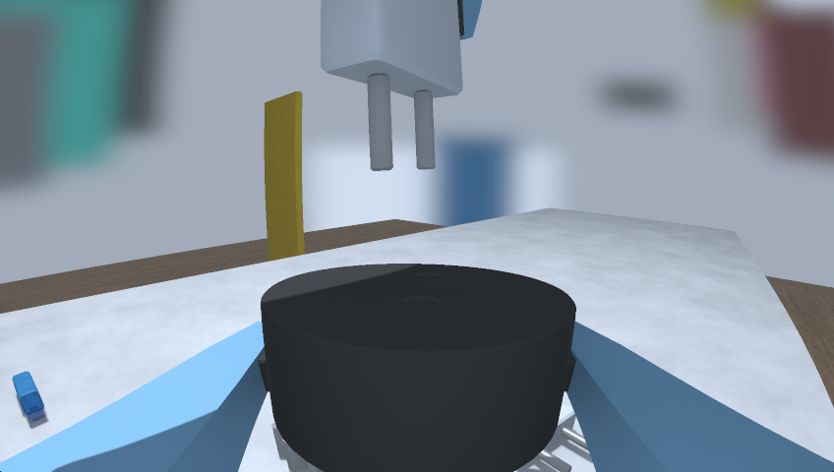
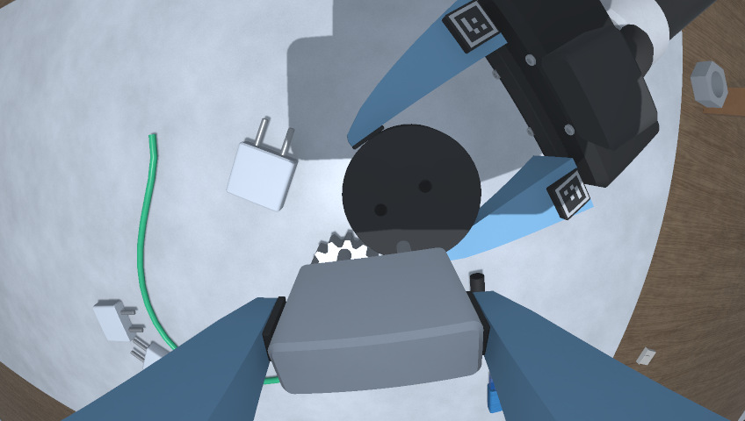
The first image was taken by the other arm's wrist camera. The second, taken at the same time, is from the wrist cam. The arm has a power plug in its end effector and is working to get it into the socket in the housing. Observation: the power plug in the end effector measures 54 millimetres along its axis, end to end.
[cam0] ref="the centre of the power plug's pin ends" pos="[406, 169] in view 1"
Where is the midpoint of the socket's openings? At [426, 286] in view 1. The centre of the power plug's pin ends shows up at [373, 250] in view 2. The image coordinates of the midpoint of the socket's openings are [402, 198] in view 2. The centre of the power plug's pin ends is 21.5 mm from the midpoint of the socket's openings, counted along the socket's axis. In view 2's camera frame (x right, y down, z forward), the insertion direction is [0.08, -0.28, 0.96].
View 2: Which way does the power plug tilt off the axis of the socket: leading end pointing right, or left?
left
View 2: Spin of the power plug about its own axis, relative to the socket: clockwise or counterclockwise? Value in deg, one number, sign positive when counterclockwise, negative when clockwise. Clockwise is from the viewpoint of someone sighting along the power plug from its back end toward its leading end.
-22
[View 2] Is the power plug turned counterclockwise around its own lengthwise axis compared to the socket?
no
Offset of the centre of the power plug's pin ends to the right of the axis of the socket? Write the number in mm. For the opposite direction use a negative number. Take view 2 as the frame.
-8.2
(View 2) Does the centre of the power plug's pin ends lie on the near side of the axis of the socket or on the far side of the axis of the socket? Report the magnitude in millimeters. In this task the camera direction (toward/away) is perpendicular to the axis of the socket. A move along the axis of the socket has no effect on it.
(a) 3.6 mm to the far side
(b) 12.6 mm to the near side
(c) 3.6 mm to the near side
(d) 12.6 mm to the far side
d
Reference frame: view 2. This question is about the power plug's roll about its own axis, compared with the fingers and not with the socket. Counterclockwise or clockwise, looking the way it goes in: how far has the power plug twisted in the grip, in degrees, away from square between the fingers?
counterclockwise, 6 degrees
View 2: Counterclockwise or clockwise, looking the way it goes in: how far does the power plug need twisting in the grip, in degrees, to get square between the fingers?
clockwise, 6 degrees
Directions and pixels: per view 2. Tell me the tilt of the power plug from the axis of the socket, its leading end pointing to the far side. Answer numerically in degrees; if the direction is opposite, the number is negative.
0
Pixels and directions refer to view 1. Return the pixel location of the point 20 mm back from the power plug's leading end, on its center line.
[402, 78]
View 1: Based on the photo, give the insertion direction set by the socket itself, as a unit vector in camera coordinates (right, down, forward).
[-0.02, 0.99, 0.10]
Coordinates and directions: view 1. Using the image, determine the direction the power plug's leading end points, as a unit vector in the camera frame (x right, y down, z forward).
[0.04, 0.99, 0.17]
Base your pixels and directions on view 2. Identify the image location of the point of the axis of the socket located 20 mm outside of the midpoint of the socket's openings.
[403, 214]
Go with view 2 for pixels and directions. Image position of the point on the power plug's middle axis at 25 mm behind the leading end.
[375, 289]
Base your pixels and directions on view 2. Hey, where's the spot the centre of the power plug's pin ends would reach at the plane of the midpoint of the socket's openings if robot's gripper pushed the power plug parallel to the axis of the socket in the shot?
[378, 228]
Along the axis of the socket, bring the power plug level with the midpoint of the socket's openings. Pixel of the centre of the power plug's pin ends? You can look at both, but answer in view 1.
[404, 270]
